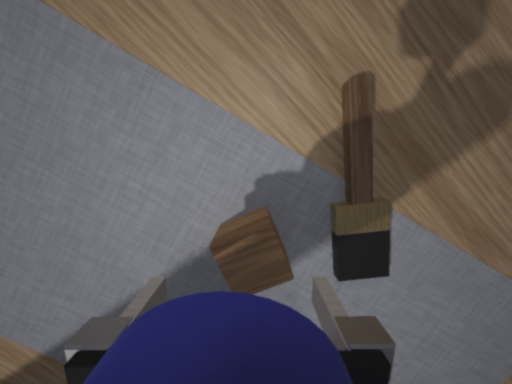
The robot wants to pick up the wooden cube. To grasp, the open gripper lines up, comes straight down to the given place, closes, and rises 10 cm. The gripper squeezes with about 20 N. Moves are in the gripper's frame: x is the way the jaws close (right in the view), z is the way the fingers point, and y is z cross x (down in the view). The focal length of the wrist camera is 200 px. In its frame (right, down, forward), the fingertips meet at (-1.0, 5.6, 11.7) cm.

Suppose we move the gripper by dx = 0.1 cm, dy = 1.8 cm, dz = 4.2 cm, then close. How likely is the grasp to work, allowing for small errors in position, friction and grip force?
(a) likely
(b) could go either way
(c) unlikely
b
